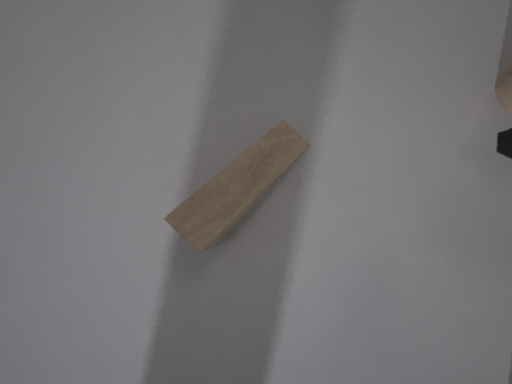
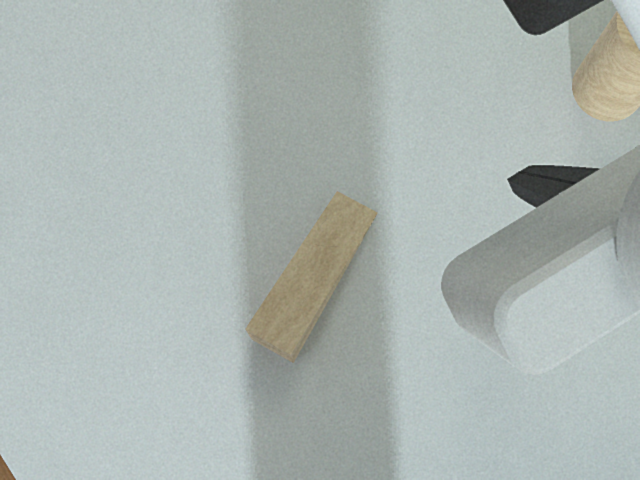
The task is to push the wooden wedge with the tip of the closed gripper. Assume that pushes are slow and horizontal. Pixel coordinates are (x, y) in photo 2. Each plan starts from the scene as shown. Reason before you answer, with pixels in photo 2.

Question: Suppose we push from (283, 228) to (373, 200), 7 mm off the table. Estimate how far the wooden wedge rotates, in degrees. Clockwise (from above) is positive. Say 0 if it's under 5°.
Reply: Center of mass: (302, 292)
Looking along the push, its line passes 39 mm left of the center of mass.
Pushing on the left turns it clockwise.
Answer: 14

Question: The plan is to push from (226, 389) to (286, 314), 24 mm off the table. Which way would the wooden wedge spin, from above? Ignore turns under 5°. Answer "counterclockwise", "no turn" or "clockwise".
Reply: Center of mass: (302, 292)
Looking along the push, its line passes 2 mm right of the center of mass.
That leaves almost no lever to turn it.
Answer: no turn

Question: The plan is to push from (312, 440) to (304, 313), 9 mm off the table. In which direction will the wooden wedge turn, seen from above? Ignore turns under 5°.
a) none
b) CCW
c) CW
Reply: Center of mass: (302, 292)
The line of the push goes through the center of mass.
The fingertip meets that side 57° from head-on, so it slides along it, and the force ends up left of the center of mass.
That turns it clockwise.
Answer: c

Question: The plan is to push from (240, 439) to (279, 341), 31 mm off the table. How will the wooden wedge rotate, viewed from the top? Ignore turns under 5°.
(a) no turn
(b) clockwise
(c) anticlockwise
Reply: Center of mass: (302, 292)
The line of the push goes through the center of mass.
That leaves almost no lever to turn it.
Answer: a

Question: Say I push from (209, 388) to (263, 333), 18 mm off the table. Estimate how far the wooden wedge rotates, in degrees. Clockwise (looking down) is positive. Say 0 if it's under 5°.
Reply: Center of mass: (302, 292)
Looking along the push, its line passes 1 mm right of the center of mass.
That leaves almost no lever to turn it.
Answer: 0
